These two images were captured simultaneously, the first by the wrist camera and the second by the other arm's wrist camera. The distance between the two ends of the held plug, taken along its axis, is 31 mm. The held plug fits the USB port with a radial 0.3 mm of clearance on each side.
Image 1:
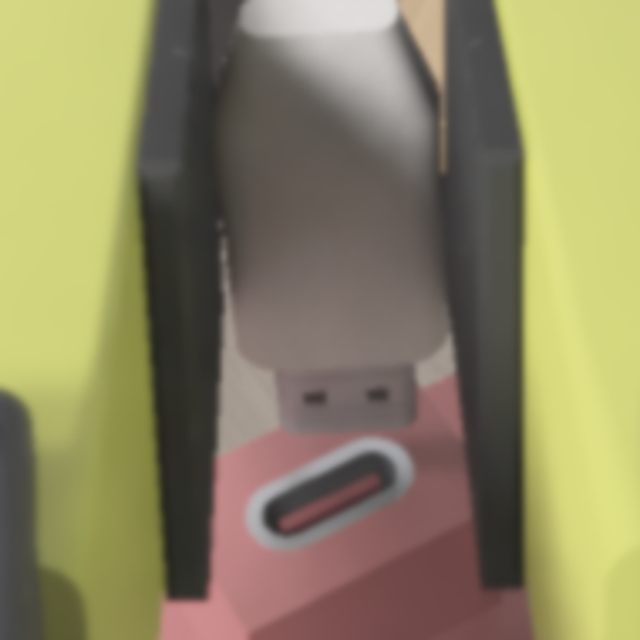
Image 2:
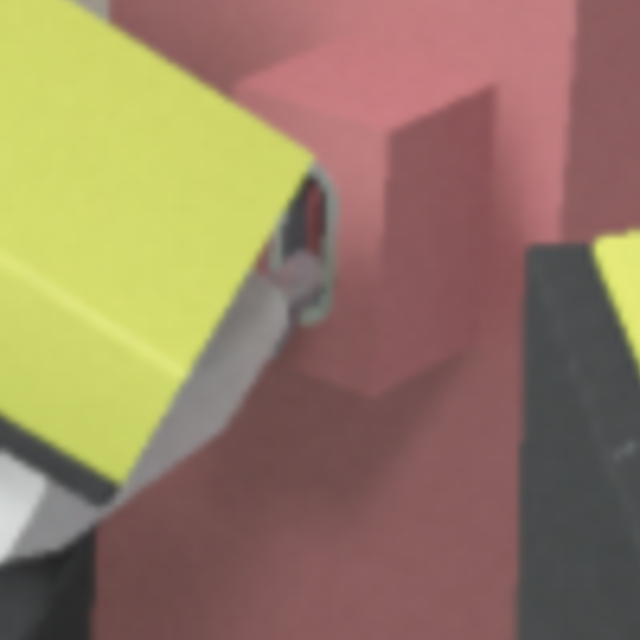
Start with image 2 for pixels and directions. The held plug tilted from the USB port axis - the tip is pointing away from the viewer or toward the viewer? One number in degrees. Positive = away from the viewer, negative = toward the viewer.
4
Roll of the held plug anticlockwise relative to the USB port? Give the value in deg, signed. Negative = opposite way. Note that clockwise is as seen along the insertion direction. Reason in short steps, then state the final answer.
Across its tip, its midline runs from [272, 290] to [303, 316]
Matched to the USB port, that would run from [270, 298] to [305, 308]
So it's rolled about 28° clockwise
=> -28
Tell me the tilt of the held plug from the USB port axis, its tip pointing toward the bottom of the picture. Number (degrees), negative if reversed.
-6
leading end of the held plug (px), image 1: [348, 419]
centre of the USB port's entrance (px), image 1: [329, 494]
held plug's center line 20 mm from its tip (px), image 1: [330, 167]
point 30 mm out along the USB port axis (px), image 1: [310, 157]
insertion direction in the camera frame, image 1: [0.02, 0.69, 0.72]
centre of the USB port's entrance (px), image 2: [303, 240]
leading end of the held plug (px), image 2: [287, 303]
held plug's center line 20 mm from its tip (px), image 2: [106, 430]
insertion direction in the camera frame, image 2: [0.64, -0.33, 0.69]
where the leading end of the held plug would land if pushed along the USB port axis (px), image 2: [324, 284]
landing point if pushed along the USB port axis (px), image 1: [350, 455]
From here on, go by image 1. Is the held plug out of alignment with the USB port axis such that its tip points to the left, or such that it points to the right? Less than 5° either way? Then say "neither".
neither
